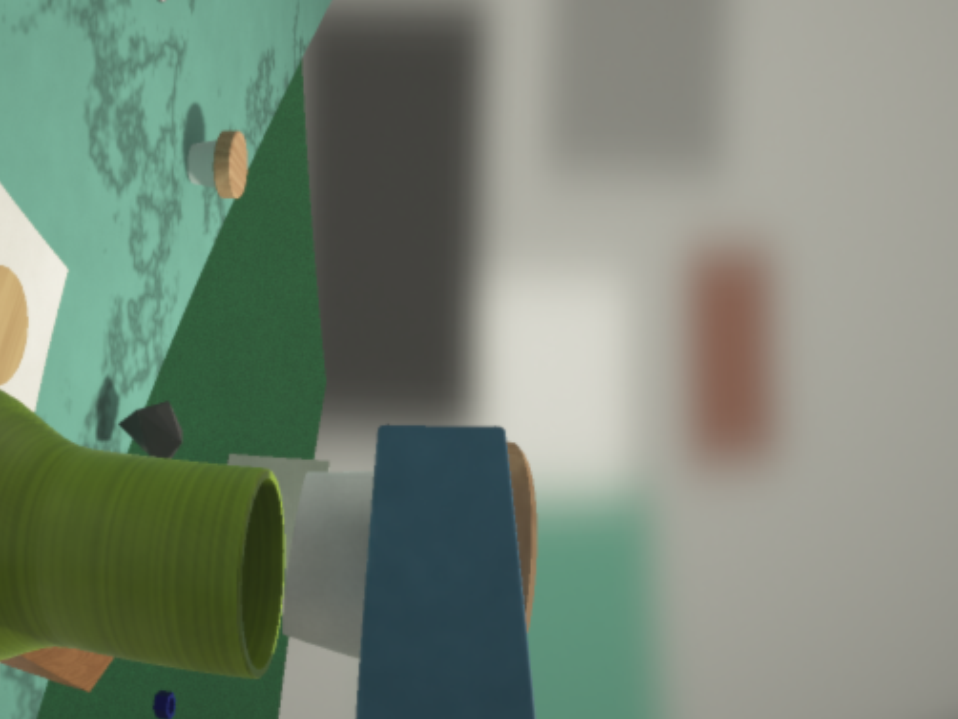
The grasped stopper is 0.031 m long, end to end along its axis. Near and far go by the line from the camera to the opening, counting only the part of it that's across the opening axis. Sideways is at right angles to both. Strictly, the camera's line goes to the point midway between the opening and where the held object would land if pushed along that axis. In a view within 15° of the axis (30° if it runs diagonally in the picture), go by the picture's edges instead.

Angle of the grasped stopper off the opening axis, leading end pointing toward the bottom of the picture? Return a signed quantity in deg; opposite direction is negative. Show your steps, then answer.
Leading end at (295, 553)
10 mm back along its center line: (362, 563)
If it were straight, that would be at (362, 557)
The difference has a component of 6.3 px toward the bottom of the picture
At about 6.41 px/mm, that's 6.3 / 6.41 = 1.0 mm
Its tail end leans asin(1.0 / 10) = 6° that way, so its leading end points toward the top of the picture
Answer: -6
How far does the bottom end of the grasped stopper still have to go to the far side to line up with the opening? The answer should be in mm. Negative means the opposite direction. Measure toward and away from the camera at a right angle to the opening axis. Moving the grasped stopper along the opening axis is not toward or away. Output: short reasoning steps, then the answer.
Leading end at (295, 553), opening at (265, 574)
Gap along the axis ≈ 5.7 mm
Pushed straight in, it lands at (258, 550)
Its miss has a component of 7.8 px to the near side
Scale that way ≈ 1.34 px/mm
Offset = 7.8 / 1.34 = 5.8 mm
Answer: 5.8
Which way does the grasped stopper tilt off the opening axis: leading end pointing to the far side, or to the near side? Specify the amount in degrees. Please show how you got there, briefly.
If it were straight, the grasped stopper would be seen about 81° from end-on
It's seen about 87° from end-on
Its tail end leans 87 - 81 = 6° to the far side, so its leading end points to the near side
Answer: 6° to the near side
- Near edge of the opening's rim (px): (242, 573)
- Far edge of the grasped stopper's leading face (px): (300, 554)
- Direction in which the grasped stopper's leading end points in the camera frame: [-0.98, -0.16, -0.07]
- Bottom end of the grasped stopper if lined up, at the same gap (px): (300, 577)
